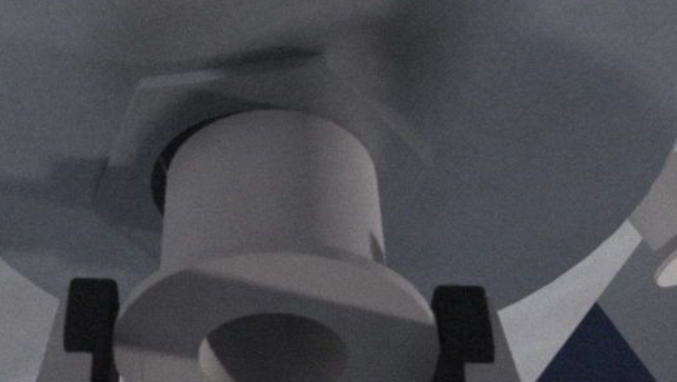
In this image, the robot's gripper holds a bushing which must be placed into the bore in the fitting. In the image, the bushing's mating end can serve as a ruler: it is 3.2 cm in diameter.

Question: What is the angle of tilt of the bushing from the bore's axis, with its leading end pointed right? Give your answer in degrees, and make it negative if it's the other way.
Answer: 0

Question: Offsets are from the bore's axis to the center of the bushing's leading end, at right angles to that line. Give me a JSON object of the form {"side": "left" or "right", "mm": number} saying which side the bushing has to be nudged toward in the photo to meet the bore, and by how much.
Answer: {"side": "left", "mm": 2.2}

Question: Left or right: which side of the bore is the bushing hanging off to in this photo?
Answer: right

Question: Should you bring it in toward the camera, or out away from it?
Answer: Out away from it

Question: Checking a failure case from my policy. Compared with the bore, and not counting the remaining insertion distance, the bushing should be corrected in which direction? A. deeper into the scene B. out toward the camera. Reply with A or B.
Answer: A

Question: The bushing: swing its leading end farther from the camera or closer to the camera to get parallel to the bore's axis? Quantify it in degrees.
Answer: 1 degree closer

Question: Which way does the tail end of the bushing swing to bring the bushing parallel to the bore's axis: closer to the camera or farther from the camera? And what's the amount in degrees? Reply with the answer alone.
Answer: 1 degree farther

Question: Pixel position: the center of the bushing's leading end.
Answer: (270, 187)

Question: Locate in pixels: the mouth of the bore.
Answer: (255, 188)

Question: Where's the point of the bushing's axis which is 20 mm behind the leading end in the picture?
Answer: (271, 288)

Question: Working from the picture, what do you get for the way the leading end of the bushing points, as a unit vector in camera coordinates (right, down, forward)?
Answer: [0.08, -0.73, 0.68]

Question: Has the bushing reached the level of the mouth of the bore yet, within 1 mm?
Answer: Yes

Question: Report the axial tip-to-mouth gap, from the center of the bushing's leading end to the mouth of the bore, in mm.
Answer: 0.5

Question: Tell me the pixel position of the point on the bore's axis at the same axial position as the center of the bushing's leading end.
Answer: (255, 190)
